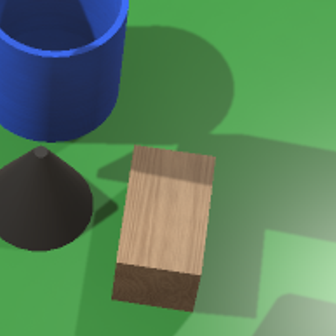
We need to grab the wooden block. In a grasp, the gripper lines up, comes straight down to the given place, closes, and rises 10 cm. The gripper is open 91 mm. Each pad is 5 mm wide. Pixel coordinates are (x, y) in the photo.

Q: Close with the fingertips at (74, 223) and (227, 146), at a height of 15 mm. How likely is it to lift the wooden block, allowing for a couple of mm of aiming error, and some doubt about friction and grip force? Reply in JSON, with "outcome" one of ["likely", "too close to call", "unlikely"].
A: {"outcome": "unlikely"}
